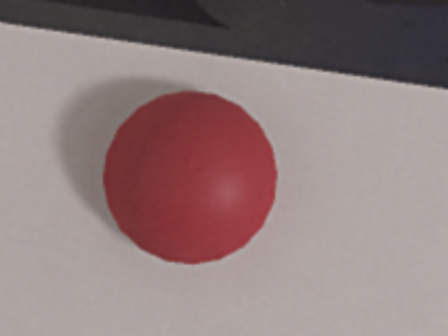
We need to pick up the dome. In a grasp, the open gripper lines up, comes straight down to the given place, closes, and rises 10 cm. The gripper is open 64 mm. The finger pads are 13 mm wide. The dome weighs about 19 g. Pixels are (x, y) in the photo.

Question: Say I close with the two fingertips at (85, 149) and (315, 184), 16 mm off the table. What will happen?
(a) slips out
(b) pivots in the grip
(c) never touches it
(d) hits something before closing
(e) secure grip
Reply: a
